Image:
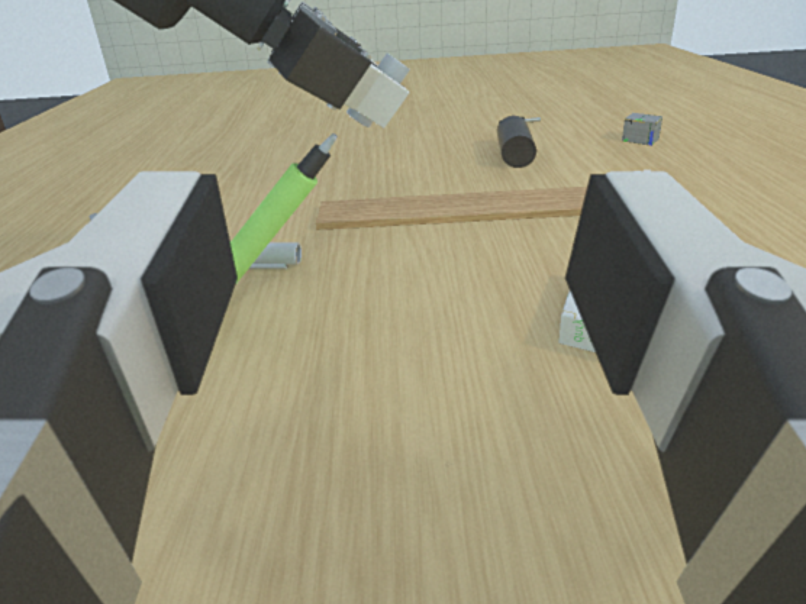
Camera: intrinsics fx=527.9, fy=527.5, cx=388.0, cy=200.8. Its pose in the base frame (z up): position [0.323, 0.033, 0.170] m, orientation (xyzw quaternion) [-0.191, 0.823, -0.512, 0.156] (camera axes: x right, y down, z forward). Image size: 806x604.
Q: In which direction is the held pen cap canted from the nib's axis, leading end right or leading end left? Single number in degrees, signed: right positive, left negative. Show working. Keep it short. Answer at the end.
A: Leading end at x=357, y=119
30 mm back along its center line: x=394, y=67
If it were straight, that would be at x=397, y=70
The difference has a component of 4.2 px left
At about 2.16 px/mm, that's 4.2 / 2.16 = 1.9 mm
Its rear end leans asin(1.9 / 30) = 4° that way, so its leading end points right
Answer: +4
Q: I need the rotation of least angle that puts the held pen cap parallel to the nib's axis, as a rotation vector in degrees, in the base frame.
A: [2, -3, -1]
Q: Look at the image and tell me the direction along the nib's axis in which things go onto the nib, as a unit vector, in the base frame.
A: [0.54, 0.42, -0.73]
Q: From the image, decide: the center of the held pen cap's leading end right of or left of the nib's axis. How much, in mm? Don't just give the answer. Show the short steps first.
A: Leading end at x=357, y=119, nib at x=335, y=134
Gap along the axis ≈ 10.9 mm
Pushed straight on, it lands at x=344, y=137
Its miss has a component of 8.4 px right
Scale that way ≈ 2.12 px/mm
Offset = 8.4 / 2.12 = 4.0 mm
Answer: 4.0 mm right
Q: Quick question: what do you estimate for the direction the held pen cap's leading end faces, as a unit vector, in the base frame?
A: [0.49, 0.41, -0.77]
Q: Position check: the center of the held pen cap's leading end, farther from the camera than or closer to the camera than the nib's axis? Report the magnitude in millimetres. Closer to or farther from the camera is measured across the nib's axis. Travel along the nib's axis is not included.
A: Hard to tell from this view: probably between 1.0 mm closer and 14.0 mm farther. A closer look or another angle would help.
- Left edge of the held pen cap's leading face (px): x=346, y=111
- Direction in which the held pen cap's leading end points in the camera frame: [-0.58, 0.78, 0.23]
